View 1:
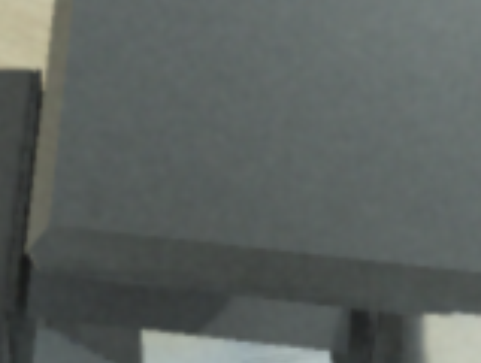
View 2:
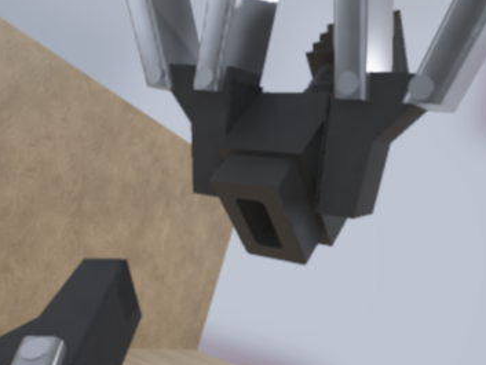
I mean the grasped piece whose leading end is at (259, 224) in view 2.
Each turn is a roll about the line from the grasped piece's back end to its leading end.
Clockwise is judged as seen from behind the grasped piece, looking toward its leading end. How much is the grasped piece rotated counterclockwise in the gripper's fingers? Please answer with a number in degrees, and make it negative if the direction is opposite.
-5.0
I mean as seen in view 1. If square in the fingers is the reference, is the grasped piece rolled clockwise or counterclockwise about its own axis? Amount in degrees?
5.0° clockwise
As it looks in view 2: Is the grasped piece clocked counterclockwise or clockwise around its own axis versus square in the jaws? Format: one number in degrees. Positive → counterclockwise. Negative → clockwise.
5.0
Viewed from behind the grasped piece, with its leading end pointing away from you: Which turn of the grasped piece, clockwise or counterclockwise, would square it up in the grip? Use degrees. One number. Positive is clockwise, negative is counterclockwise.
-5.0
